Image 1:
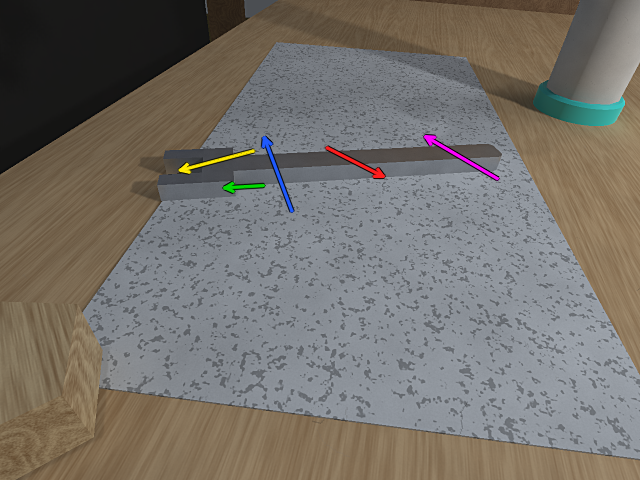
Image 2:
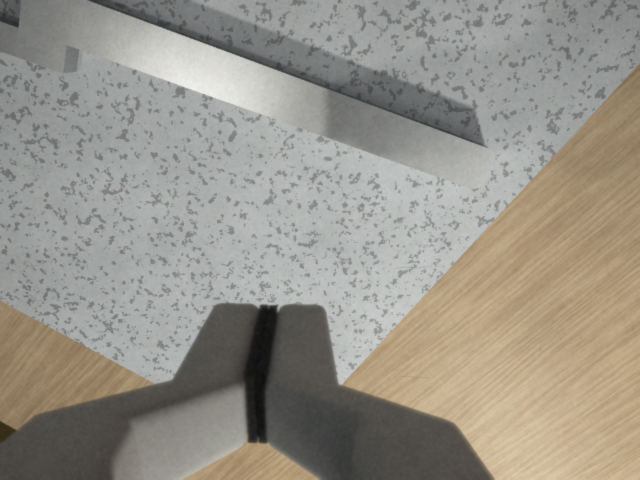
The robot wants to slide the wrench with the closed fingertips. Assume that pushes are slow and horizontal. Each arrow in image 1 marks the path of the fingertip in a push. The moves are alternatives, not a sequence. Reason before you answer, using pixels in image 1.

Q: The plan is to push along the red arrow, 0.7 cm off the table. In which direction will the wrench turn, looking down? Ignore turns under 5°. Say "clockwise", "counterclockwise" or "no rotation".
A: Center of mass: (325, 165)
Path: (327, 147) to (383, 176)
Looking along the push, its line passes 2.3 cm left of the center of mass.
Pushing on the left turns it clockwise.
Answer: clockwise

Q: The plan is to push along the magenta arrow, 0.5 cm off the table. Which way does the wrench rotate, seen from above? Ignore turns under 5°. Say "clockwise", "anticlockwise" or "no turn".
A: Center of mass: (325, 165)
Path: (497, 178) to (425, 136)
Looking along the push, its line passes 11.8 cm right of the center of mass.
Pushing on the right turns it counterclockwise.
Answer: anticlockwise

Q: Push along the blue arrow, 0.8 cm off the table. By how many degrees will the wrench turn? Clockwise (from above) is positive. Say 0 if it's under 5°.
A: Center of mass: (325, 165)
Path: (291, 211) to (264, 137)
Looking along the push, its line passes 4.1 cm left of the center of mass.
Pushing on the left turns it clockwise.
Answer: 27
